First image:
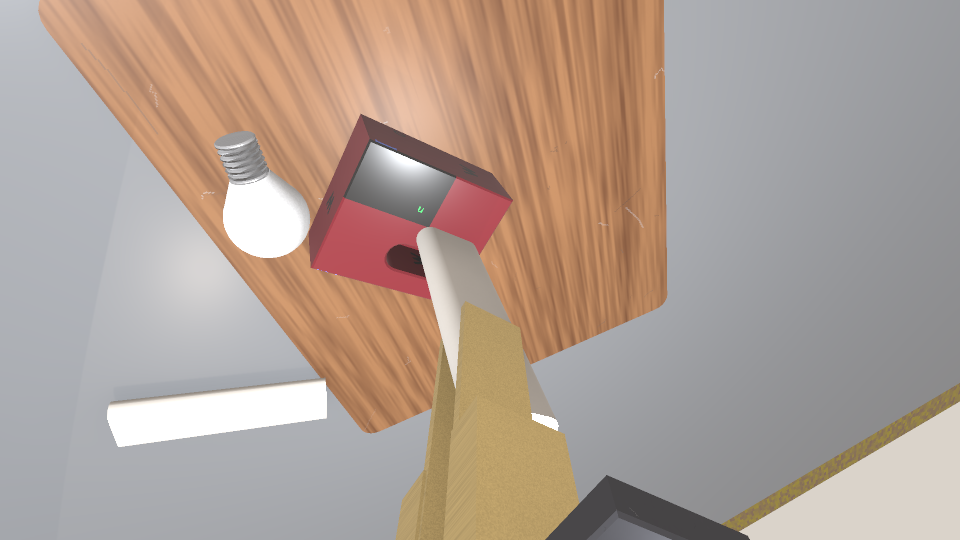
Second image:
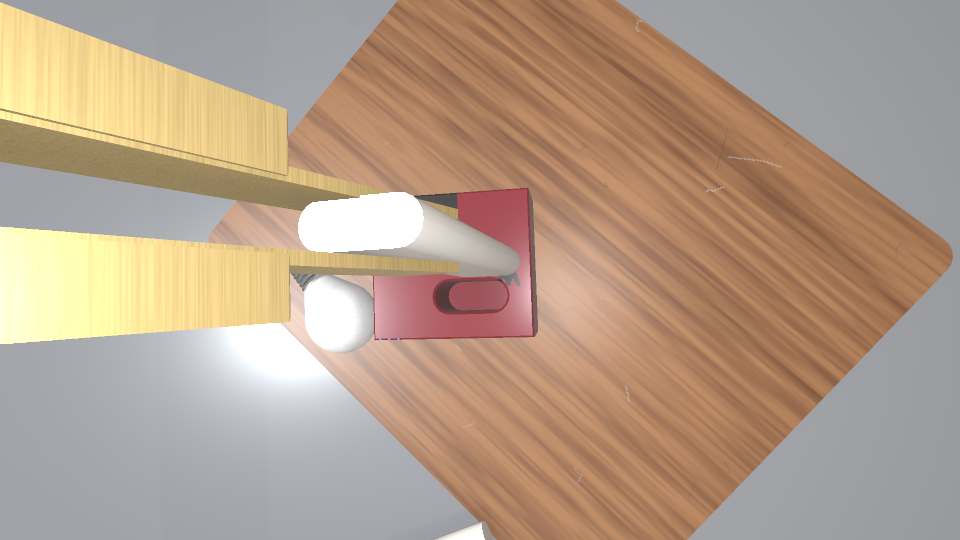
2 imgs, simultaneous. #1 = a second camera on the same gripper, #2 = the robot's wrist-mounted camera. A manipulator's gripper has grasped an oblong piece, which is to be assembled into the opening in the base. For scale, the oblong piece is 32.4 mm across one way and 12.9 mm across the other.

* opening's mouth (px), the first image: [419, 263]
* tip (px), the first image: [446, 245]
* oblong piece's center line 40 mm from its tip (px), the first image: [463, 289]
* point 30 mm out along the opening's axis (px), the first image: [432, 299]
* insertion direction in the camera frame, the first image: [-0.30, -0.56, 0.77]
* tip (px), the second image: [485, 262]
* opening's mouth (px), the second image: [470, 295]
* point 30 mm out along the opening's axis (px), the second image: [456, 296]
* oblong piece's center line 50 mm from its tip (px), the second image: [449, 251]
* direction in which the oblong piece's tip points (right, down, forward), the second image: [0.27, 0.06, 0.96]
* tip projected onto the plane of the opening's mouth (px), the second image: [485, 262]
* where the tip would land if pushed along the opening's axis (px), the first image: [446, 243]
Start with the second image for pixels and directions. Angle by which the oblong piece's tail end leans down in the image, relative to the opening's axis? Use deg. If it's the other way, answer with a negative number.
-1
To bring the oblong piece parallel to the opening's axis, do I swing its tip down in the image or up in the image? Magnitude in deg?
up, 1°
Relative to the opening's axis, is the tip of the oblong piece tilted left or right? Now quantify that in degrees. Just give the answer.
right, 6°
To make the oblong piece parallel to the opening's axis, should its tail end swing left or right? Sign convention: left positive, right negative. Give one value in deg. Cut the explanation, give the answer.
-6
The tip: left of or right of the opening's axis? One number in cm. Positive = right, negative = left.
0.72
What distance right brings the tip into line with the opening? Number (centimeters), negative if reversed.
-0.72
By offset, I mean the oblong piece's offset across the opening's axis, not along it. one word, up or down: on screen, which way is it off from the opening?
up
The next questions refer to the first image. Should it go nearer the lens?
No
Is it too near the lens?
Yes
